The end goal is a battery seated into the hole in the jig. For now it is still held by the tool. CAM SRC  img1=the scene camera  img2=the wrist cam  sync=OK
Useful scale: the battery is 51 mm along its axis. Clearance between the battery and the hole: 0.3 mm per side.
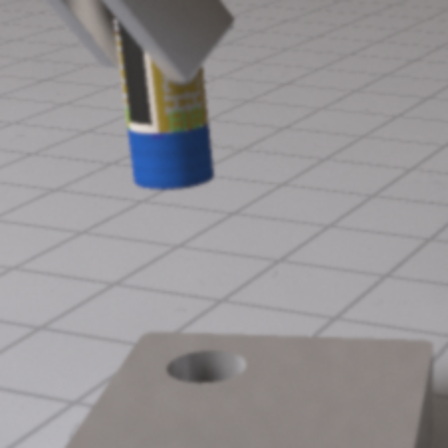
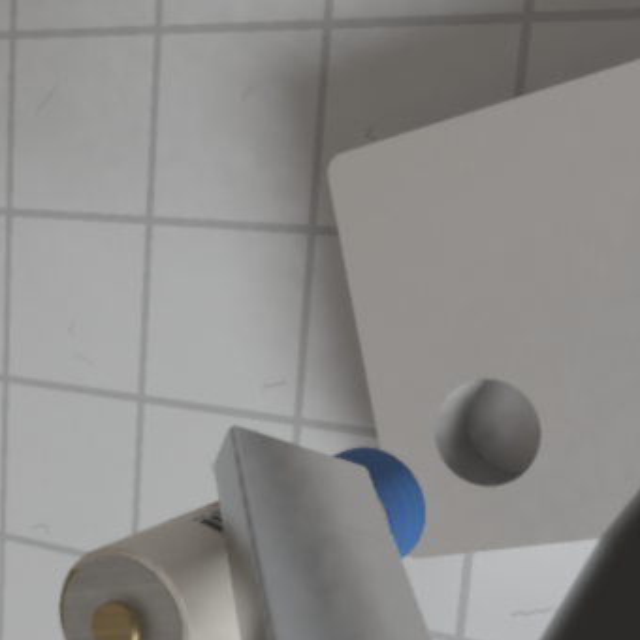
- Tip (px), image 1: (174, 180)
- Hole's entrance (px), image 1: (206, 366)
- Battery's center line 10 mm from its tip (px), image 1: (168, 125)
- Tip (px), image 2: (369, 506)
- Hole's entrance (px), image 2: (486, 433)
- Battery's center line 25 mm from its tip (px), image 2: (263, 558)
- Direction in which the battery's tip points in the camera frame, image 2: [0.59, -0.21, 0.78]
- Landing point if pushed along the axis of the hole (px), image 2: (475, 462)
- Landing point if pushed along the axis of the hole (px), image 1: (189, 361)
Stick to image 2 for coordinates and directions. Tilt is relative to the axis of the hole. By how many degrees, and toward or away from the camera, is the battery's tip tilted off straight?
2 degrees, toward the camera.
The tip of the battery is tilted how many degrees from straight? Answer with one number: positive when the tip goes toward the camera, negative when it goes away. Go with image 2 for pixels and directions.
+2°
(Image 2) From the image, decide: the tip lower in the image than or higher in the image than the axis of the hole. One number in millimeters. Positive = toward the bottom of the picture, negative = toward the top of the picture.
3
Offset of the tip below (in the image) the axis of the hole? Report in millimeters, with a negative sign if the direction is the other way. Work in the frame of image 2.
3
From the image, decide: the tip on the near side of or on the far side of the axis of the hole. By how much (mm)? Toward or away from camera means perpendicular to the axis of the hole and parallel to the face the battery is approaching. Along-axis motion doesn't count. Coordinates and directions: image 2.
3 mm to the far side
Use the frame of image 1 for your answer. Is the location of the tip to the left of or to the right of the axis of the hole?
Left
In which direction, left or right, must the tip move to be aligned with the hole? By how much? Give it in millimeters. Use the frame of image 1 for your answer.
3 mm right
